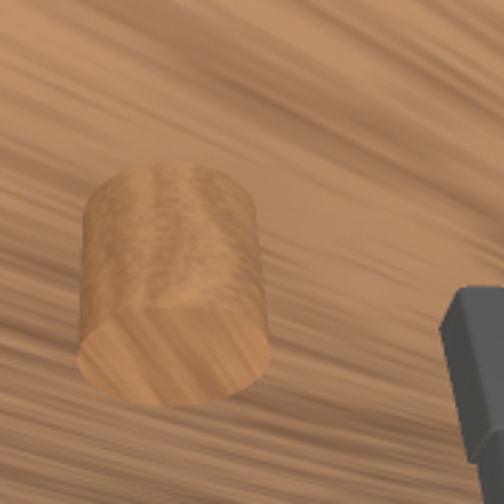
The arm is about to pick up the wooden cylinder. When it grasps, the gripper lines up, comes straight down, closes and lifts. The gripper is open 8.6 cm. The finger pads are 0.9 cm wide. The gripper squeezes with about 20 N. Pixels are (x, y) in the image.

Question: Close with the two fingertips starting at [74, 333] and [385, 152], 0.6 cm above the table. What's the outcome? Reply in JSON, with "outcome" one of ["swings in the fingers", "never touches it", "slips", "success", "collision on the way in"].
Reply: {"outcome": "success"}
